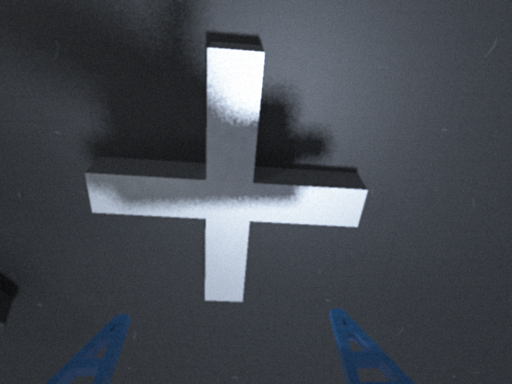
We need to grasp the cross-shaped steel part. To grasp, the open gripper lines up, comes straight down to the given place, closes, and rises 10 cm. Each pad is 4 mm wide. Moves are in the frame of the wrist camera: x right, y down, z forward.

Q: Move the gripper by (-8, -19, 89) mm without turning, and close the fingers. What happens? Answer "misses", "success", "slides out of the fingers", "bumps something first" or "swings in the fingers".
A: swings in the fingers

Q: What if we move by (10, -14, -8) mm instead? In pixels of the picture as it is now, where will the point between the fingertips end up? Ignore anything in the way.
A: (254, 284)

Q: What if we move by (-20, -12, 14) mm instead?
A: (188, 276)
